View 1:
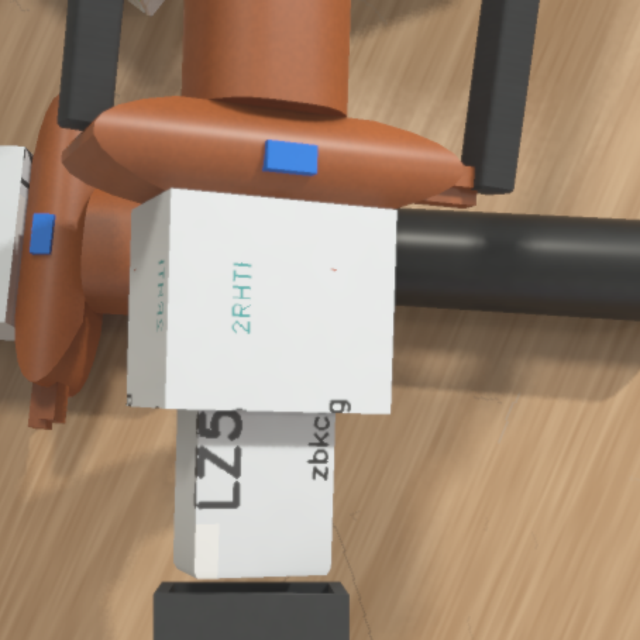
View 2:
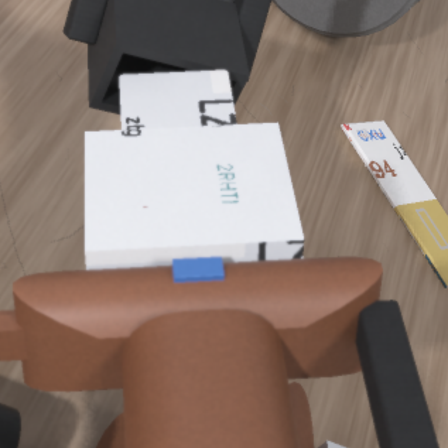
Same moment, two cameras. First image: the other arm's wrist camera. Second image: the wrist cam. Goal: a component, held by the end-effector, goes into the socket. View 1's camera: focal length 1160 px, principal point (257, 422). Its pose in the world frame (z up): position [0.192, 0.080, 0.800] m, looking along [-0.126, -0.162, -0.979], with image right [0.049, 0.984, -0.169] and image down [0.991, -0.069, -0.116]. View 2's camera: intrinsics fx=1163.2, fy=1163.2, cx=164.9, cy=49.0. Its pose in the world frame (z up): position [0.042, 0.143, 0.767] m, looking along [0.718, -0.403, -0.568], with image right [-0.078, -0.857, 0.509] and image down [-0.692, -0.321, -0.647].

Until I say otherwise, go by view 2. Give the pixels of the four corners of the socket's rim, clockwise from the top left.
(122, 52), (236, 81), (212, 128), (101, 102)
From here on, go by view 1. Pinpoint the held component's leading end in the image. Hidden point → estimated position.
(251, 571)
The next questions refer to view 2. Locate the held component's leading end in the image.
(173, 92)
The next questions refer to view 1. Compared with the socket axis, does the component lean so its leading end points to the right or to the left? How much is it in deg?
2 degrees left
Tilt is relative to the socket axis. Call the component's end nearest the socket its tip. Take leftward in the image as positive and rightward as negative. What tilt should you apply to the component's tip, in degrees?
-2°
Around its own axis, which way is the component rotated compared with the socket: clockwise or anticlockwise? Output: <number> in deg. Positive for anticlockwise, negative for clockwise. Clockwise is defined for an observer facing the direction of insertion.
+21
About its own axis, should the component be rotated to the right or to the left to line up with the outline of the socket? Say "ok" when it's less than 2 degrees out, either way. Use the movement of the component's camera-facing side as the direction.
Left
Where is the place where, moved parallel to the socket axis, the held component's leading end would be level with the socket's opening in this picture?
(251, 589)
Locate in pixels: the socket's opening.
(251, 587)
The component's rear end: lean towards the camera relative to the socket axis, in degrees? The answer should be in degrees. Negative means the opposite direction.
+3
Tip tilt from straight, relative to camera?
3° away from the camera.
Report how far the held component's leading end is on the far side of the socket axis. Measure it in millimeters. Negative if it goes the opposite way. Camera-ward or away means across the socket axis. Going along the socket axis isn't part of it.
-2.0
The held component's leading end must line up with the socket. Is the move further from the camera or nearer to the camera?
Further
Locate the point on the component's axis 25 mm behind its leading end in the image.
(256, 392)
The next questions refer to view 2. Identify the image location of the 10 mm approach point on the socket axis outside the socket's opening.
(172, 127)
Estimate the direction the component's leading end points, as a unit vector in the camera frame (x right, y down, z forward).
[-0.06, -0.56, 0.82]
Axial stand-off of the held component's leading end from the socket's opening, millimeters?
2.4 mm
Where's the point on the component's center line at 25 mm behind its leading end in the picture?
(183, 180)
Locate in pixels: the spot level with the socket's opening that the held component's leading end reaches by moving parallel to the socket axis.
(172, 83)
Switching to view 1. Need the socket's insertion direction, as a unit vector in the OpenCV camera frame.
[0.00, 1.00, -0.03]
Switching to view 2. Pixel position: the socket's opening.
(168, 91)
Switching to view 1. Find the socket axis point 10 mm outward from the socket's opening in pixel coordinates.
(251, 516)
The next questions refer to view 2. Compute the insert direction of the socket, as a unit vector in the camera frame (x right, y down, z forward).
[-0.07, -0.61, 0.79]
